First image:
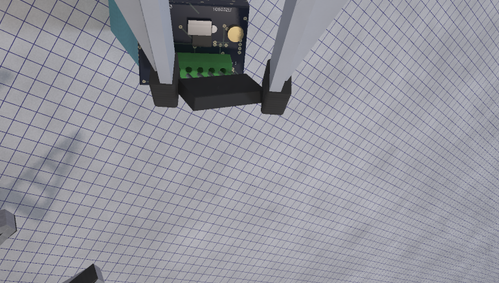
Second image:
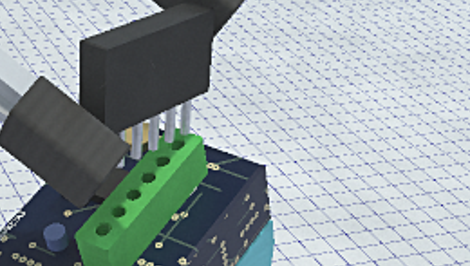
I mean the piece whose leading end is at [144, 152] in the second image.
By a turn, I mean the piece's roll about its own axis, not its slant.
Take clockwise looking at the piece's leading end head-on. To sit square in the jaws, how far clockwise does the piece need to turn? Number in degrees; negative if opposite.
3
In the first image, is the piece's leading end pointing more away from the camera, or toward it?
Away
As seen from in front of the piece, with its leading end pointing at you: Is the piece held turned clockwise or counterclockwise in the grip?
Counterclockwise
